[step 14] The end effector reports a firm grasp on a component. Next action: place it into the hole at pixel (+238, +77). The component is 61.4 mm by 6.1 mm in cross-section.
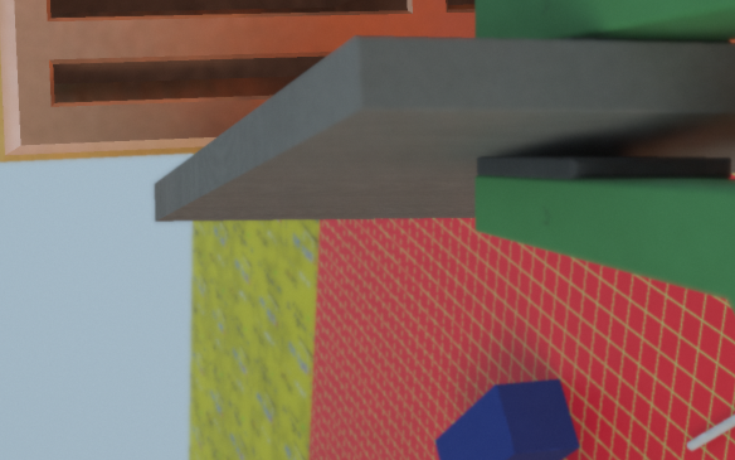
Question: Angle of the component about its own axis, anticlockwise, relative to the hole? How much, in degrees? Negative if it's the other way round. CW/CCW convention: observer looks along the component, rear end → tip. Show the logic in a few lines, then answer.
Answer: Across its tip, its midline runs from [338, 182] to [340, 219]
Matched to the hole, that would run from [337, 182] to [340, 219]
So it's rolled about 2° clockwise
Answer: -2

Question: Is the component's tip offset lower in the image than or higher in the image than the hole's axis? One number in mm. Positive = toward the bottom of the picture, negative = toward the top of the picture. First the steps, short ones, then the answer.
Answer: Tip at [339, 201], hole at [238, 77]
Gap along the axis ≈ 7.0 mm
Pushed straight in, it lands at [326, 200]
Its miss has a component of 135.2 px toward the bottom of the picture
Scale that way ≈ 5.94 px/mm
Offset = 135.2 / 5.94 = 22.8 mm
Answer: 22.8

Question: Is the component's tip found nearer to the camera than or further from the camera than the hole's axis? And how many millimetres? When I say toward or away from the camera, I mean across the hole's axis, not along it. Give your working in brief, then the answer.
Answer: Tip at [339, 201], hole at [238, 77]
Gap along the axis ≈ 7.0 mm
Pushed straight in, it lands at [326, 200]
Its miss has a component of 67.9 px further from the camera
Scale that way ≈ 5.72 px/mm
Offset = 67.9 / 5.72 = 11.9 mm
Answer: Further, 11.9 mm

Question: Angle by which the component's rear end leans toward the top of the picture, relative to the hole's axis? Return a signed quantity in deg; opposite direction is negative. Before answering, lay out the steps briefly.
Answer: Tip at [339, 201]
50 mm back along its center line: [464, 158]
If it were straight, that would be at [467, 204]
The difference has a component of 45.4 px toward the top of the picture
At about 8.11 px/mm, that's 45.4 / 8.11 = 5.6 mm
Its rear end leans asin(5.6 / 50) = 6° that way, so its tip points toward the bottom of the picture
Answer: 6

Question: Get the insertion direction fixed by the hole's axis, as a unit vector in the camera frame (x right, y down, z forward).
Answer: [-0.20, 0.03, 0.98]

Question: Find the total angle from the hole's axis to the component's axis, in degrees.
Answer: 6°
